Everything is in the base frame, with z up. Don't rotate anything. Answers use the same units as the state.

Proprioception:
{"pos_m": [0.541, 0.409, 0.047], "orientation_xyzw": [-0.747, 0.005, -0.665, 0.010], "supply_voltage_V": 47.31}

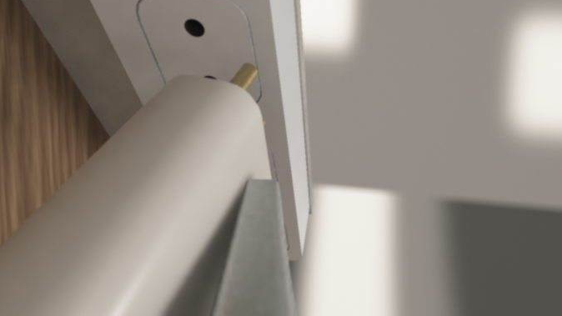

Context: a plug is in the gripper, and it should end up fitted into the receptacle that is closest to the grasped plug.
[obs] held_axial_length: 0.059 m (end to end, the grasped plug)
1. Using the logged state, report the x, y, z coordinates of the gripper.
[0.541, 0.409, 0.047]

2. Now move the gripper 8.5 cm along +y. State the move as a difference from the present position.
[0.000, 0.085, 0.000]
